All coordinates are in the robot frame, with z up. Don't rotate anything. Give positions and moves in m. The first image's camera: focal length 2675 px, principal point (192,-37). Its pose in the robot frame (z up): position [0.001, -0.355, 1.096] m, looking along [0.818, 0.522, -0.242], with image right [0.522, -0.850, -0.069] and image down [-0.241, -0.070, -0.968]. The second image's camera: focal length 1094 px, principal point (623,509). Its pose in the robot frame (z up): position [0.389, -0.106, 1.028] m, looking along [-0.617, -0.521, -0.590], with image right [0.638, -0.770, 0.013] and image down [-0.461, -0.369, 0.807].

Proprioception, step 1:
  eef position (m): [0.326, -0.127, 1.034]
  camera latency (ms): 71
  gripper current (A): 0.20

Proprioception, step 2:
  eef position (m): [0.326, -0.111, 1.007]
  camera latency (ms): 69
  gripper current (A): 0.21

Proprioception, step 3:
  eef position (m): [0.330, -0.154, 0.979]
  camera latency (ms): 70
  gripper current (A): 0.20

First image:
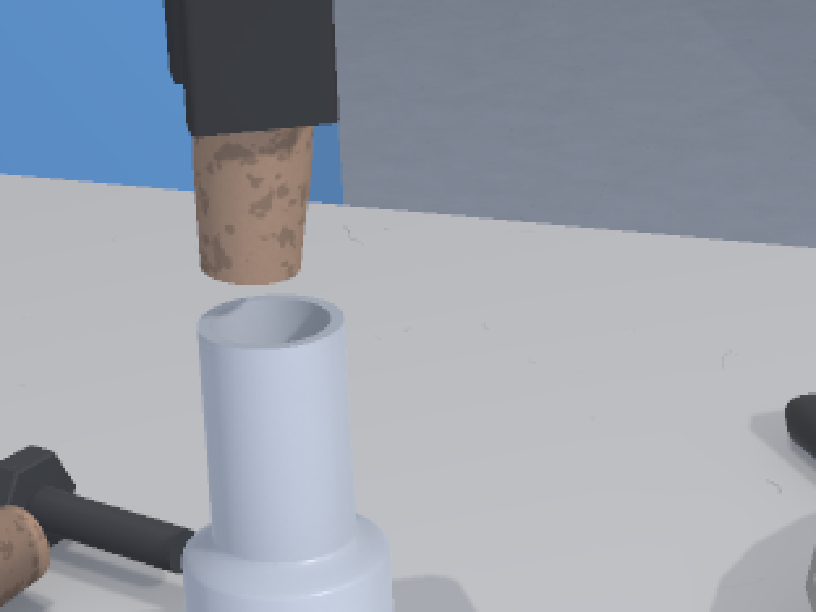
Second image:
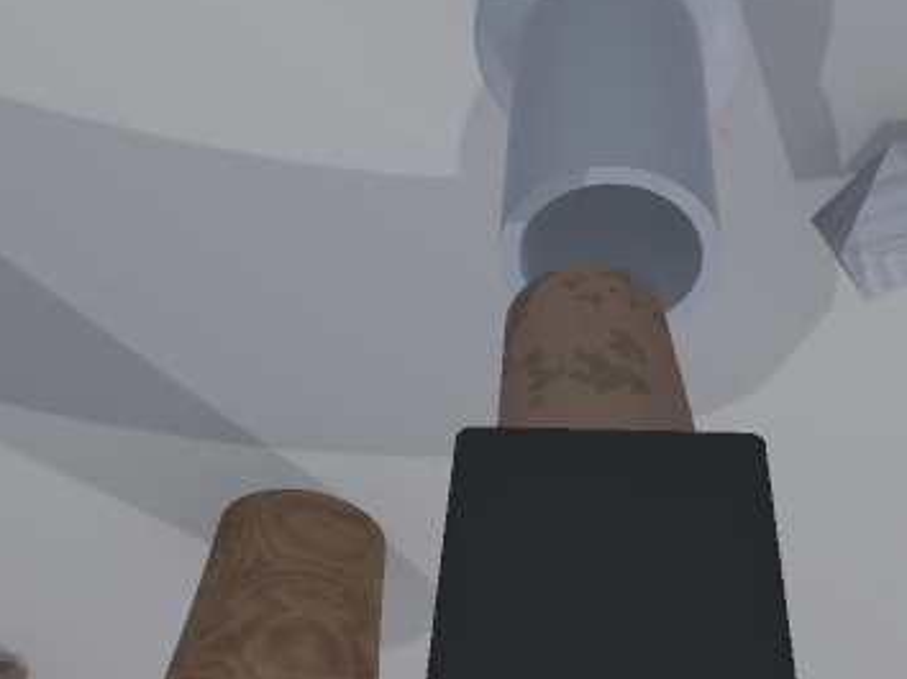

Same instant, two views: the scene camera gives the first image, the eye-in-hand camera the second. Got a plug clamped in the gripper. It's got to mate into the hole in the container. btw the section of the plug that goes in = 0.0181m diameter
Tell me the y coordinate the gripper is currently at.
-0.154 m

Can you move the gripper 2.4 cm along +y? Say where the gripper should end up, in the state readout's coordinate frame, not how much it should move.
[0.330, -0.130, 0.979]

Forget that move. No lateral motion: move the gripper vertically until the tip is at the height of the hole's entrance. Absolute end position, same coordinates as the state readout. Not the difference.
[0.330, -0.154, 0.970]
